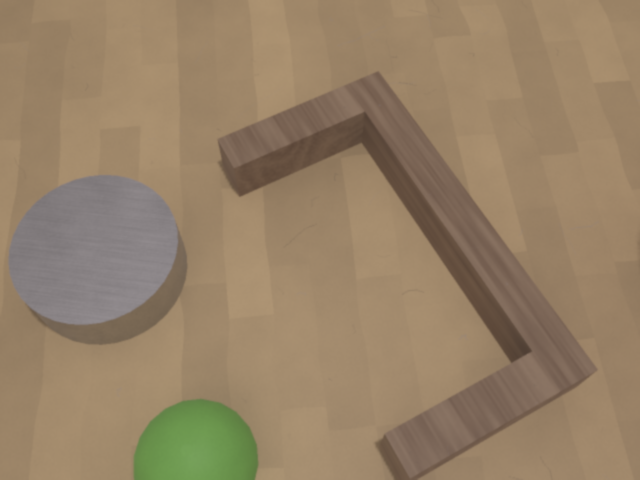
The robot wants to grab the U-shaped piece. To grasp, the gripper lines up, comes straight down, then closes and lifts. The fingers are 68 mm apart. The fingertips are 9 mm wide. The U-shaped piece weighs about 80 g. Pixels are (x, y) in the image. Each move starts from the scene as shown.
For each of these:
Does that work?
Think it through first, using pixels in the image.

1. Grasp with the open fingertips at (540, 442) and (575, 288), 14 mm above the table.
Way in: clear.
The fingers overlap it by 11 mm from their tips.
They meet a corner or a slope.
That's too steep for friction to hold.
Answer: No.

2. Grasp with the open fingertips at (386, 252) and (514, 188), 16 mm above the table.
Way in: clear.
The fingers overlap it by 9 mm from their tips.
Width at the pads: 17 mm
Once gripped, the pads press on it head-on.
Weight: about 80 g
Center of mass: (417, 243), 19 mm horizontally from the middle of where it's gripped
The pads can hold that.
Answer: Yes.

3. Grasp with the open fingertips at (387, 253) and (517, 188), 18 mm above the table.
Way in: clear.
The fingers overlap it by 7 mm from their tips.
Width at the pads: 17 mm
Once gripped, the pads press on it head-on.
Weight: about 80 g
Center of mass: (417, 243), 19 mm horizontally from the middle of where it's gripped
The pads can hold that.
Answer: Yes.
